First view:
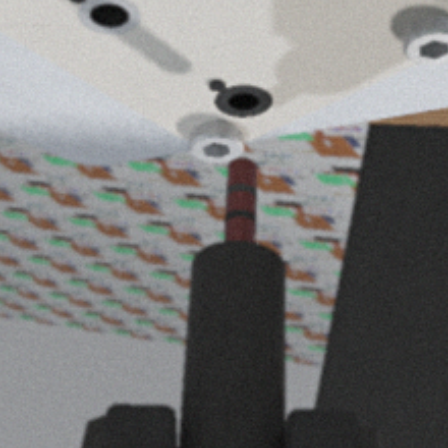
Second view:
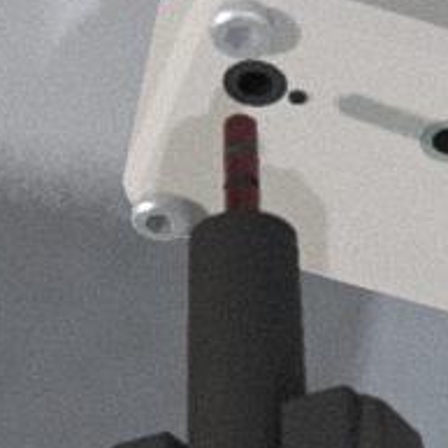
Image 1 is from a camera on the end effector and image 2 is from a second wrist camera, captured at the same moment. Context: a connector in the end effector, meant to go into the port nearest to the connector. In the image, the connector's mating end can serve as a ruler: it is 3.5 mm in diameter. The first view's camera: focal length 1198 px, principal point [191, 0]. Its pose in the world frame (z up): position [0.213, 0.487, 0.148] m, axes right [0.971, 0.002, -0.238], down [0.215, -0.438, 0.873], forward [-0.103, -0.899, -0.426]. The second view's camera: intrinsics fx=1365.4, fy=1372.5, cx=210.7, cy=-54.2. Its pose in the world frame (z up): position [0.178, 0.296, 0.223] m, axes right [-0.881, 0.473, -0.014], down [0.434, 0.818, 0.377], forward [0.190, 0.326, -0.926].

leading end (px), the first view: [242, 163]
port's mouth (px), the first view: [243, 101]
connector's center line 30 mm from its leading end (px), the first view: [233, 409]
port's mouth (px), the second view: [255, 83]
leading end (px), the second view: [240, 120]
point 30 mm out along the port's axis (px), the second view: [226, 327]
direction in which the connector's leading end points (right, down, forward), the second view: [0.00, -0.70, 0.72]
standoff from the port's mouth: 7.2 mm
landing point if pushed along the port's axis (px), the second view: [246, 70]
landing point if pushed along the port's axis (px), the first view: [241, 110]
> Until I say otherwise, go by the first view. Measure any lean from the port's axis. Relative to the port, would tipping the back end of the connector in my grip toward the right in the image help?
Yes
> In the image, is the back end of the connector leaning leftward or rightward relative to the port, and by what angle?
Leftward, 3°
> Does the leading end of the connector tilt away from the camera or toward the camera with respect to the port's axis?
away
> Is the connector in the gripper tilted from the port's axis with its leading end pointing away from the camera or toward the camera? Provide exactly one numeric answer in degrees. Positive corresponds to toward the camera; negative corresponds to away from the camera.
-8
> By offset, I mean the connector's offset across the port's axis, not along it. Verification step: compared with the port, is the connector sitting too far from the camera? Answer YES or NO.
YES
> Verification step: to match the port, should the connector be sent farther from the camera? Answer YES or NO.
NO
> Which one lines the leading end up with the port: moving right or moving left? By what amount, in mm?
right, 0.2 mm
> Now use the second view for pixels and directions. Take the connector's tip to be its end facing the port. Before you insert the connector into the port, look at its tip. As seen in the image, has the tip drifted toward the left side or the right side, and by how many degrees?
The left side, 7 degrees
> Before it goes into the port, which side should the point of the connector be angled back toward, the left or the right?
It should be angled back toward the right.
